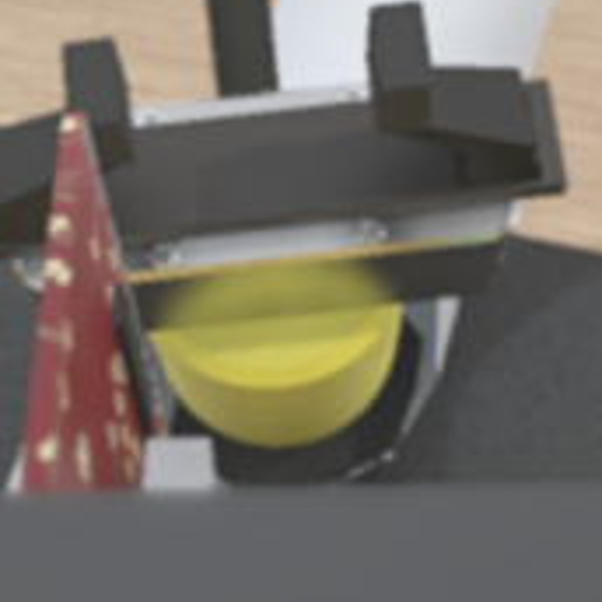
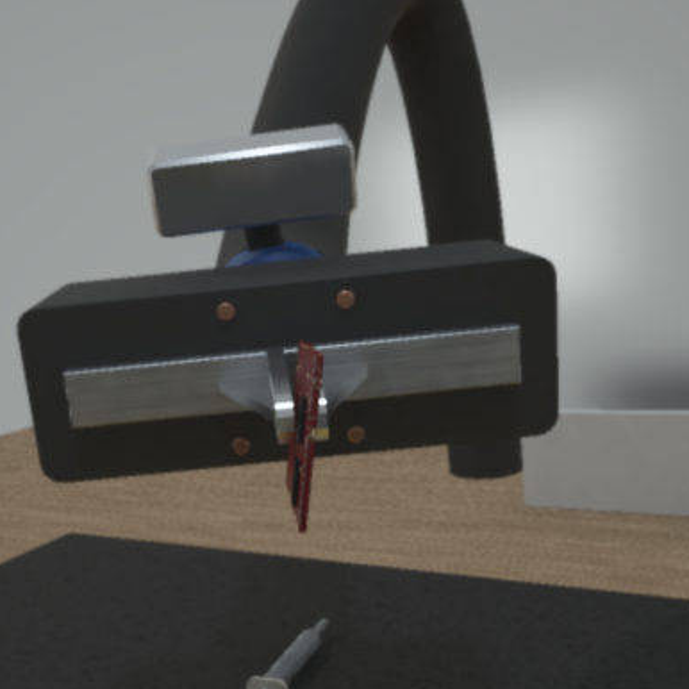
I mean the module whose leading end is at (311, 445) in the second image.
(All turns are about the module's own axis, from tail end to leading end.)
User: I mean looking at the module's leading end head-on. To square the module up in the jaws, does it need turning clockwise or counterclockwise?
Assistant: Counterclockwise
